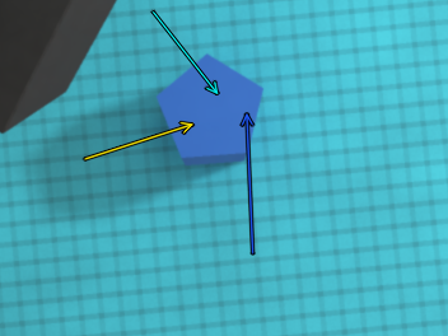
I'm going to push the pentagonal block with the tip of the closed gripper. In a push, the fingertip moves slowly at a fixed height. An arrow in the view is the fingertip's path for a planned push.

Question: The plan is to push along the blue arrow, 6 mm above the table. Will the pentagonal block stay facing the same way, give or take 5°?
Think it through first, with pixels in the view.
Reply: The push goes from (252, 253) to (246, 114).
In the view, it goes mostly up.
The center of mass is at (211, 116). Projected to the push's height, it's at (211, 121).
The push's line passes right of the center of mass.
Pushing up, right of the center of mass, turns it counterclockwise.
Answer: No
